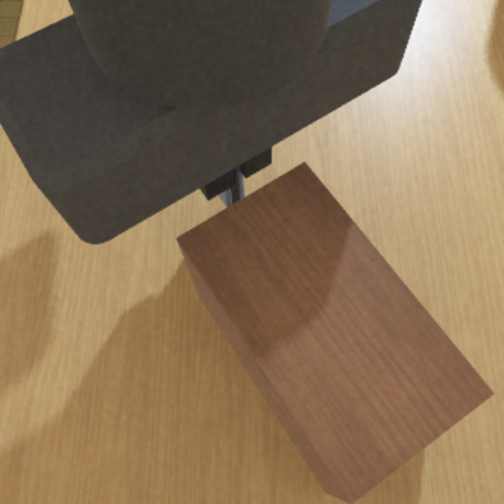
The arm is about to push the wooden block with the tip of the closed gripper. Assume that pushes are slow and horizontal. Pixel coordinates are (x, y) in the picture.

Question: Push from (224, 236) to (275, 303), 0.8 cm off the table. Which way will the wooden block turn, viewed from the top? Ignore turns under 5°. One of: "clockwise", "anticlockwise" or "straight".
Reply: straight

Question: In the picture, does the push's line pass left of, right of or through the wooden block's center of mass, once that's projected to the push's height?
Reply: Through it

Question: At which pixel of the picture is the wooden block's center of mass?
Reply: (315, 335)

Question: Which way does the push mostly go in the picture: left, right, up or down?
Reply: down
